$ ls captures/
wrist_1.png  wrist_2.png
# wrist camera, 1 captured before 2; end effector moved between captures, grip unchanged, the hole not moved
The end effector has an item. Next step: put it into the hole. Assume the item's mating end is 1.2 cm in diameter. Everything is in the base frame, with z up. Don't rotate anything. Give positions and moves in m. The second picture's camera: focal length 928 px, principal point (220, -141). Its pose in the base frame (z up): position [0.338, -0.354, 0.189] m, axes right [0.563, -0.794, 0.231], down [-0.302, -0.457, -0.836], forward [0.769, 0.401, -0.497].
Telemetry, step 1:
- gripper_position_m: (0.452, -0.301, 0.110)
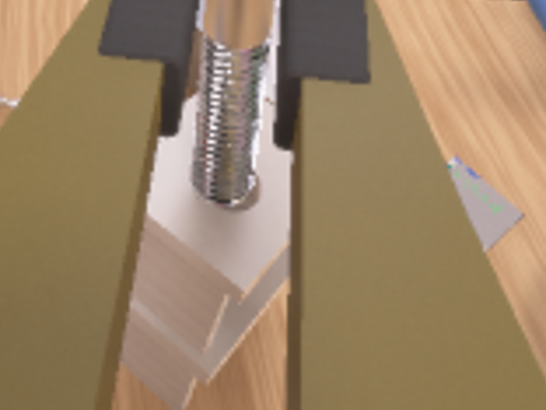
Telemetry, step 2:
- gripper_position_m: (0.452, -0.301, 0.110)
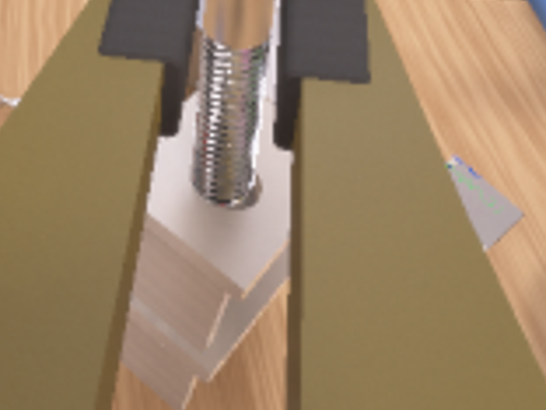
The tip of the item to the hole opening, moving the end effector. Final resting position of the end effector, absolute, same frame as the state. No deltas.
(0.455, -0.302, 0.108)
